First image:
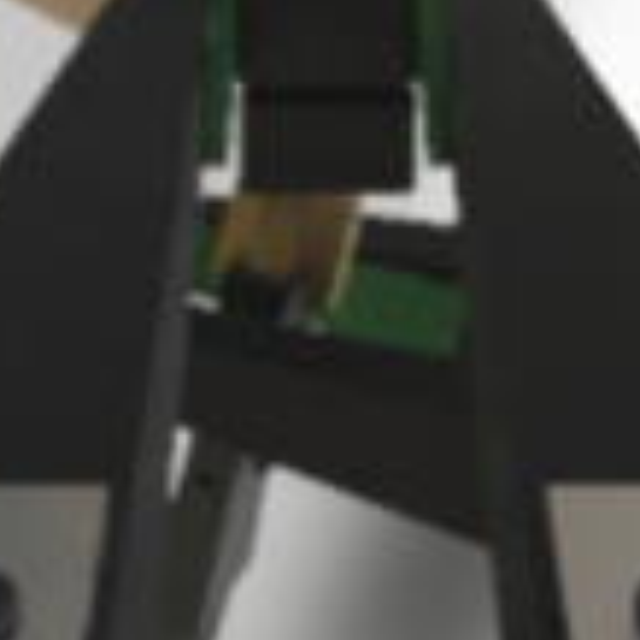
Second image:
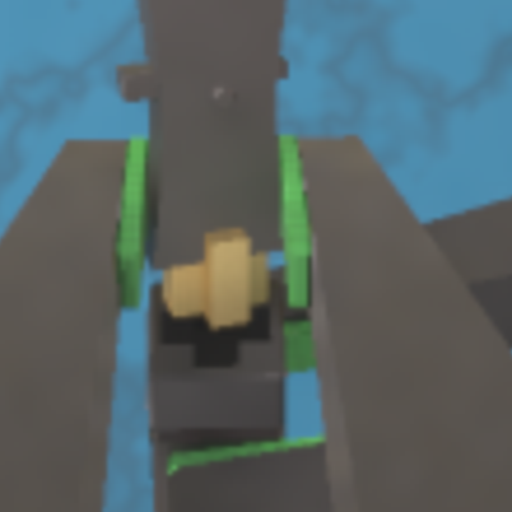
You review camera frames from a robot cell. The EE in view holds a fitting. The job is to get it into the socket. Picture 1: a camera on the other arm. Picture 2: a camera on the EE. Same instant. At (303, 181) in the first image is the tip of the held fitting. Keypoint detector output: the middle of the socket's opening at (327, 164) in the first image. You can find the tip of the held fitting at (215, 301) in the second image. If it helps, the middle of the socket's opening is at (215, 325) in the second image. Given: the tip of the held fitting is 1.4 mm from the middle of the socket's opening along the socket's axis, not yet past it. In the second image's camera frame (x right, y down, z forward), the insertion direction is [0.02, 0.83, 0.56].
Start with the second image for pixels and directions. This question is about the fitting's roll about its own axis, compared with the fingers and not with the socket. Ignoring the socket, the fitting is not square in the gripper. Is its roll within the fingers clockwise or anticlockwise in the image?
Anticlockwise
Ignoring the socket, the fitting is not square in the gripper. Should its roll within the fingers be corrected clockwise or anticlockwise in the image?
Clockwise
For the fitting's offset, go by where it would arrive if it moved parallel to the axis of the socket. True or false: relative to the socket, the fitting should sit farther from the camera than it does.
False
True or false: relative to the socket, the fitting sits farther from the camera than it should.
True
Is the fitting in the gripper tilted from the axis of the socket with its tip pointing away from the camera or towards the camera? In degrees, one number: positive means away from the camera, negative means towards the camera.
-14.6
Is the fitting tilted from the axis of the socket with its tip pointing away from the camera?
no
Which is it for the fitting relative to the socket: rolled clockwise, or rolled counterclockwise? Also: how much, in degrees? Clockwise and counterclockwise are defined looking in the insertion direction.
16.9° counterclockwise
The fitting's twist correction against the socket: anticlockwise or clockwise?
The twist correction is clockwise.
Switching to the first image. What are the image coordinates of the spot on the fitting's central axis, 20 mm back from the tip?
(239, 416)
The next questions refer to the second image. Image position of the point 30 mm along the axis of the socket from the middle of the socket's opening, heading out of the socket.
(208, 74)
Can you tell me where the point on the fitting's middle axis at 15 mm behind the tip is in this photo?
(213, 160)
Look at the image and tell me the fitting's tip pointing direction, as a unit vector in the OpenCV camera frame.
[0.01, 0.94, 0.33]
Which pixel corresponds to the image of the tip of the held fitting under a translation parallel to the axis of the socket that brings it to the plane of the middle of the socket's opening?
(215, 311)
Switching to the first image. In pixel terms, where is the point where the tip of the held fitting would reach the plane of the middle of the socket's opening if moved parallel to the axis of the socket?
(303, 164)
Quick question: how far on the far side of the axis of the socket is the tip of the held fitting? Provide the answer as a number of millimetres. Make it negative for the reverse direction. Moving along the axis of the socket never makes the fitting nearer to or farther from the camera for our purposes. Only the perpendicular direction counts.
0.0
